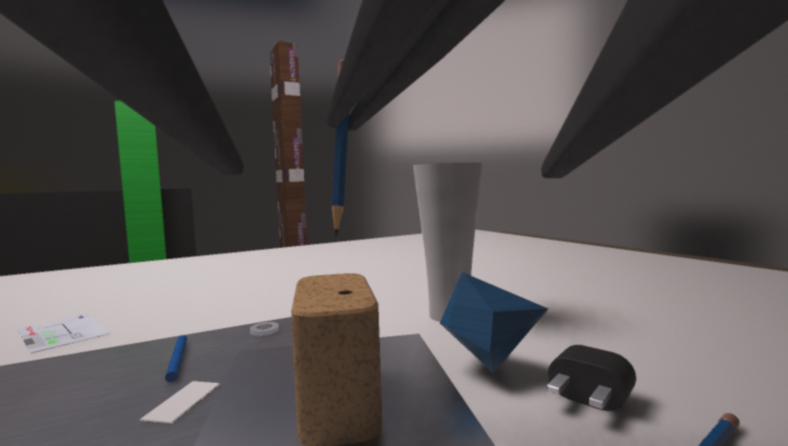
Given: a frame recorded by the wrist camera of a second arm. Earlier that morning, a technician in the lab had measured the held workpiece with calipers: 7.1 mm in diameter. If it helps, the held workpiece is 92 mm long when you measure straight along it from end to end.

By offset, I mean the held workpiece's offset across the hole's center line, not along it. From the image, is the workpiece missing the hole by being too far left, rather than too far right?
Yes

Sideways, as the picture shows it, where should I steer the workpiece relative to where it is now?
Further right

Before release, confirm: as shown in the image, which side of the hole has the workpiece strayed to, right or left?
Left

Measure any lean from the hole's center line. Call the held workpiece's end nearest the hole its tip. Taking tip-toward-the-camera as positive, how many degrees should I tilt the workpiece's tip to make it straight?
-6 degrees

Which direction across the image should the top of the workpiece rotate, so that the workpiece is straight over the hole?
Left

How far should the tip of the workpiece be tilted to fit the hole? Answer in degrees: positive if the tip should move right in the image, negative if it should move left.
+5°

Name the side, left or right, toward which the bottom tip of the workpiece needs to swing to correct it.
right
